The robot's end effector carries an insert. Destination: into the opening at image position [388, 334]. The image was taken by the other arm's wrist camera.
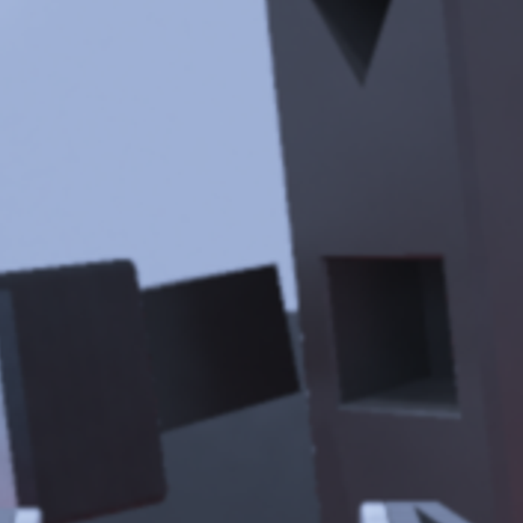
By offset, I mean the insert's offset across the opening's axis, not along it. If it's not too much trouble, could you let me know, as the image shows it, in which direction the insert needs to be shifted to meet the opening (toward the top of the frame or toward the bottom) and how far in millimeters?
Toward the bottom of the frame, 5.0 mm
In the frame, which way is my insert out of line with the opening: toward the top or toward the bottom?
top
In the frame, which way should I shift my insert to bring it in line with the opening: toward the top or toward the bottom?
bottom
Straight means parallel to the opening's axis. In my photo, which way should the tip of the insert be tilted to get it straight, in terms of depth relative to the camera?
Toward the camera
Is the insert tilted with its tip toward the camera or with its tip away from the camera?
It's tilted 5° with its tip away from the camera.
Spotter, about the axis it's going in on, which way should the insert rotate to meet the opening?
Clockwise
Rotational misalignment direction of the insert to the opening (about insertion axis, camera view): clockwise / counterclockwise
counterclockwise
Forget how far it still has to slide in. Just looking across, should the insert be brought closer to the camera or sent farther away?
closer
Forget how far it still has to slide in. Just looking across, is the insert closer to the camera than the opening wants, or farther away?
farther away
